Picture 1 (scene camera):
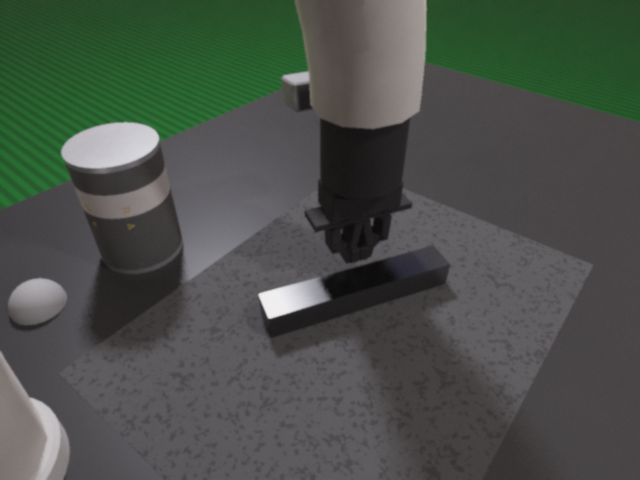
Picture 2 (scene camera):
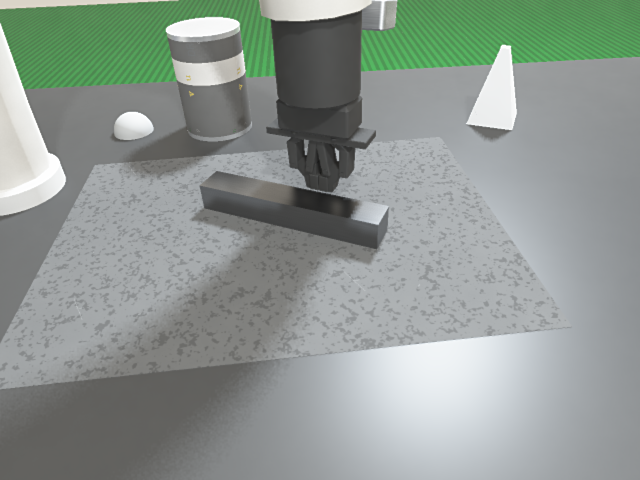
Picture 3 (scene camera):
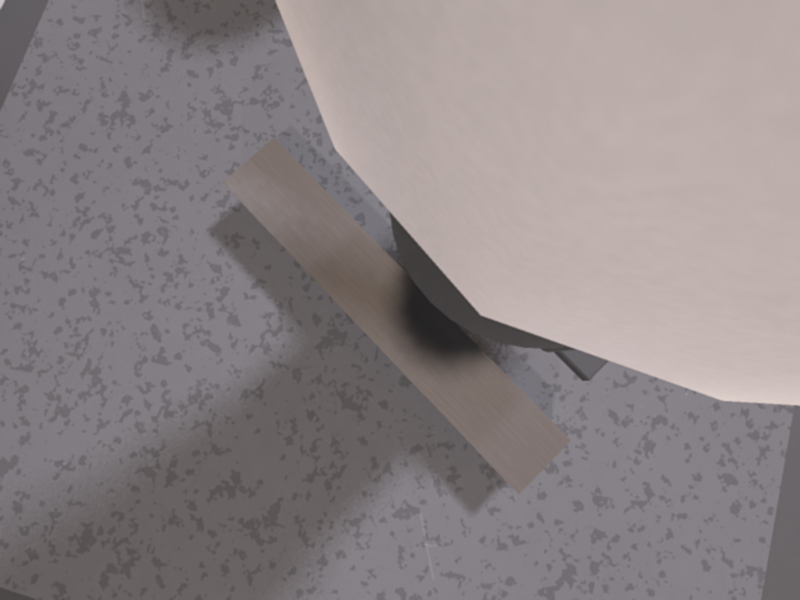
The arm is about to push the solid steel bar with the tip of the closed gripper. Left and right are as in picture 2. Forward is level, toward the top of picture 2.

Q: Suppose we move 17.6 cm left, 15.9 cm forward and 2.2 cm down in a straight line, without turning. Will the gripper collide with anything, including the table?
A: Yes
